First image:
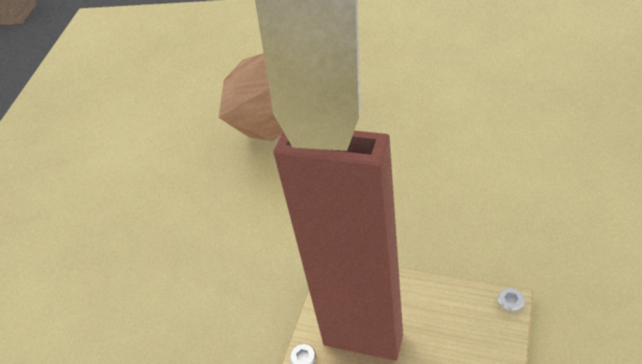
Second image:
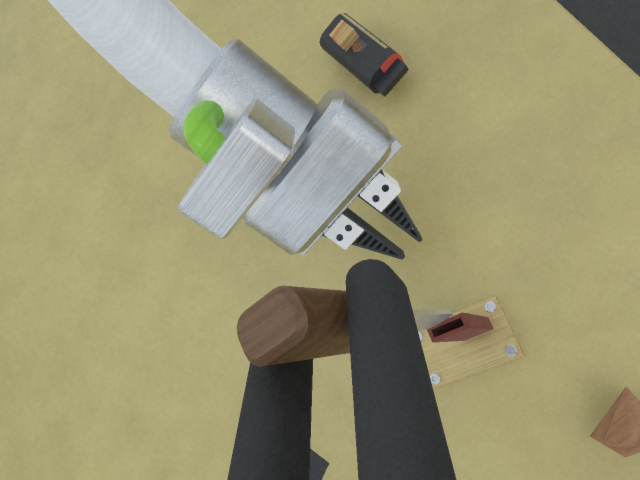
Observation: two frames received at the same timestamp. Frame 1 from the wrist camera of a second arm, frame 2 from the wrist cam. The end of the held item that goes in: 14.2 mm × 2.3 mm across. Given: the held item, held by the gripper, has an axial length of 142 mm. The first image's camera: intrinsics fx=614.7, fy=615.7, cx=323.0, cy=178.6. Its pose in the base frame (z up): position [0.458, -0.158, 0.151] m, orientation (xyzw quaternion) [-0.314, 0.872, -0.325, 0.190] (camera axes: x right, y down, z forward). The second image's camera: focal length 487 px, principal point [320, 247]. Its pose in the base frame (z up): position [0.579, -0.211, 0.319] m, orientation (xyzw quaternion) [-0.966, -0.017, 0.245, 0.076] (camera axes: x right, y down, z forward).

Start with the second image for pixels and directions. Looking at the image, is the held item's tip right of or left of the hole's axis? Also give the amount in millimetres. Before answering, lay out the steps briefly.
Tip at [443, 319], hole at [447, 327]
Gap along the axis ≈ 2.5 mm
Pushed straight in, it lands at [444, 319]
Its miss has a component of 2.1 px left
Scale that way ≈ 2.03 px/mm
Offset = 2.1 / 2.03 = 1.0 mm
=> 1.0 mm left
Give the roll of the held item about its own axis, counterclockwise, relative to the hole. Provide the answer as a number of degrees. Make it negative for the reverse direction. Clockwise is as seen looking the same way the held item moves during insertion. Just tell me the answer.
8
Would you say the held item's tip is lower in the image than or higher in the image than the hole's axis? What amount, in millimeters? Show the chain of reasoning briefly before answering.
Tip at [443, 319], hole at [447, 327]
Gap along the axis ≈ 2.5 mm
Pushed straight in, it lands at [444, 319]
Its miss has a component of 8.1 px up in the image
Scale that way ≈ 2.06 px/mm
Offset = 8.1 / 2.06 = 3.9 mm
=> 3.9 mm higher
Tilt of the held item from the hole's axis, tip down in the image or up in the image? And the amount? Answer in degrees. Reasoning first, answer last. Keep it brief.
Tip at [443, 319]
50 mm back along its center line: [405, 320]
If it were straight, that would be at [411, 316]
The difference has a component of 4.5 px down in the image
At about 2.52 px/mm, that's 4.5 / 2.52 = 1.8 mm
Its rear end leans asin(1.8 / 50) = 2° that way, so its tip points up in the image
=> 2° up
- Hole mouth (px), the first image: [330, 142]
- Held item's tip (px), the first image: [320, 146]
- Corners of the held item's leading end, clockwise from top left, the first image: [293, 143], [347, 146], [346, 150], [292, 147]
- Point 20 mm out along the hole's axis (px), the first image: [315, 49]
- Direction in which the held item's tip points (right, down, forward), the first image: [0.06, 0.69, 0.72]
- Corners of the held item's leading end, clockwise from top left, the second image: [434, 323], [451, 313], [452, 315], [436, 325]
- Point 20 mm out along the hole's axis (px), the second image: [436, 327]
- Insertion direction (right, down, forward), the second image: [0.47, 0.15, 0.87]
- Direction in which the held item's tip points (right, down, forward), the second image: [0.52, 0.11, 0.85]
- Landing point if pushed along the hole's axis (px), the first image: [322, 157]
